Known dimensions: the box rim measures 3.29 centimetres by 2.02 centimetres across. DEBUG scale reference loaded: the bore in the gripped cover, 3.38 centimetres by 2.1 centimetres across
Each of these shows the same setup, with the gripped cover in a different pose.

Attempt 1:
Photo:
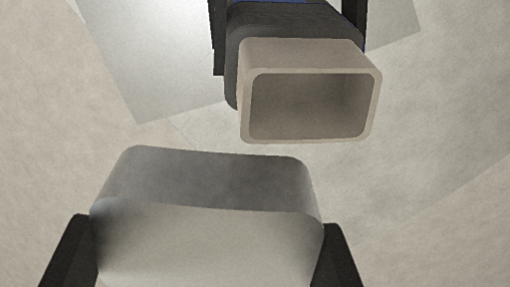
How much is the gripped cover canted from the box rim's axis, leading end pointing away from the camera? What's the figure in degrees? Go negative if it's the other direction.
6
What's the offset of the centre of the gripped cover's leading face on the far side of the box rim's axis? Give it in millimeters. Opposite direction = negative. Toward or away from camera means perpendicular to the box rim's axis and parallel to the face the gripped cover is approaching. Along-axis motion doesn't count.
8
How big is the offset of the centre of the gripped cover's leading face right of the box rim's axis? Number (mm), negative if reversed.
-25
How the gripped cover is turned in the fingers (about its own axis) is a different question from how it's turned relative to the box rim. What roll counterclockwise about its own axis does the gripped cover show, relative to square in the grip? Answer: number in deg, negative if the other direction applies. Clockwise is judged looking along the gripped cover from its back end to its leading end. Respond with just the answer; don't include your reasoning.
-1
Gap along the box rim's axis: 17 mm

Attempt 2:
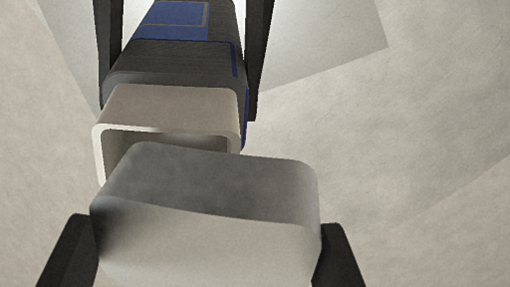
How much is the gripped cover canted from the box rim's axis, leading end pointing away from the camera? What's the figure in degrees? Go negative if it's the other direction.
1
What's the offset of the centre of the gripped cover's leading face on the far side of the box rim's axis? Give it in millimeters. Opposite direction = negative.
0
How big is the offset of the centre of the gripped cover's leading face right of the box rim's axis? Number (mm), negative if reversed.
12
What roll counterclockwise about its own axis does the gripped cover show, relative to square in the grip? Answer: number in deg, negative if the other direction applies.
0
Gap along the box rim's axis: 10 mm

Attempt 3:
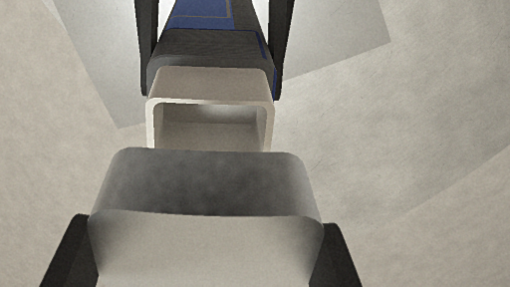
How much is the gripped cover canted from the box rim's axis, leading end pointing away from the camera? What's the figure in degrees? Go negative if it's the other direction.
0
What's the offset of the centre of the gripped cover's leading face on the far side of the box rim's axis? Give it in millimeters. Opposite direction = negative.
0
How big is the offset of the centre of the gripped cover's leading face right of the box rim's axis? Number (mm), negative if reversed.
0
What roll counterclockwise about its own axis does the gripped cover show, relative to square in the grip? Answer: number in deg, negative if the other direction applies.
0
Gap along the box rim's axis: 25 mm
